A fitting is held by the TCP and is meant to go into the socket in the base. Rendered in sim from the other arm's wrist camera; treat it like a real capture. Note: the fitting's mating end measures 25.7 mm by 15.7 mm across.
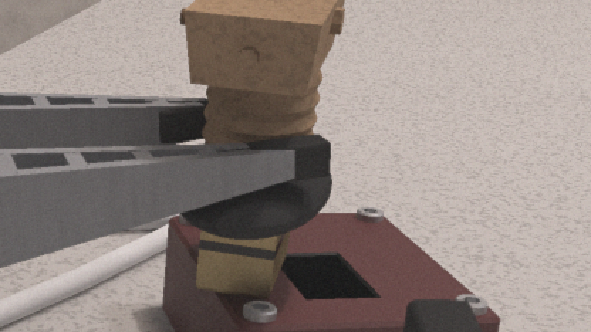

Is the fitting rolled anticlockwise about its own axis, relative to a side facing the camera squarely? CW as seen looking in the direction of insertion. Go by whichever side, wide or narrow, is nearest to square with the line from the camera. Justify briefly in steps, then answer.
Across its tip, its midline runs from (209, 267) to (276, 277)
Square to the camera, that would run from (208, 268) to (276, 275)
So it's rolled about 8° clockwise
Answer: No
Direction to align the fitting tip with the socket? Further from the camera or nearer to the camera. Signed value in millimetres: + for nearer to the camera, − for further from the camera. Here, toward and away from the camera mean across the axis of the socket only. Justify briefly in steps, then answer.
Tip at (242, 272), socket at (322, 274)
Gap along the axis ≈ 1.6 mm
Pushed straight in, it lands at (242, 279)
Its miss has a component of 13.0 px nearer to the camera
Scale that way ≈ 1.66 px/mm
Offset = 13.0 / 1.66 = 7.8 mm
Answer: -7.8
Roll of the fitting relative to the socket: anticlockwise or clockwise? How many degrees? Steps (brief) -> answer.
Across its tip, its midline runs from (209, 267) to (276, 277)
Matched to the socket, that would run from (209, 273) to (275, 271)
So it's rolled about 26° clockwise
Answer: Clockwise, 26°
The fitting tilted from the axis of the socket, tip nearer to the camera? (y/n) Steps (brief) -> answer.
If it were straight, the fitting would be seen about 68° from end-on
It's seen about 66° from end-on
Its tail end leans 68 - 66 = 2° nearer to the camera, so its tip points further from the camera
Answer: No
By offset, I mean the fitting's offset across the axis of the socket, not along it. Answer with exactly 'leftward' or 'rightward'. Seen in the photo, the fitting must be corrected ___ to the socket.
rightward
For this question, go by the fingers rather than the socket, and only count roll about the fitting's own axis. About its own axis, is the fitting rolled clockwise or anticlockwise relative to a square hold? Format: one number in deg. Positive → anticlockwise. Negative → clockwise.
-27
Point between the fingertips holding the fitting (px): (295, 131)
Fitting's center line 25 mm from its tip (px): (255, 163)
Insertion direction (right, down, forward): [-0.04, 0.90, 0.44]
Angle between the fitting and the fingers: 96°
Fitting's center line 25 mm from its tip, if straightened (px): (254, 162)
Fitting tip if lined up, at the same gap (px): (323, 268)
